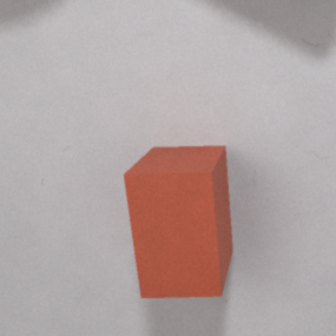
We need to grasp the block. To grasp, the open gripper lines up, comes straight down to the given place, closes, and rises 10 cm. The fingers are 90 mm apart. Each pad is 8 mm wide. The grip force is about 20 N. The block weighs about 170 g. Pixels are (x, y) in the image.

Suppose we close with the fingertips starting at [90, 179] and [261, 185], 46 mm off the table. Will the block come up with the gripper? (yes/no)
yes
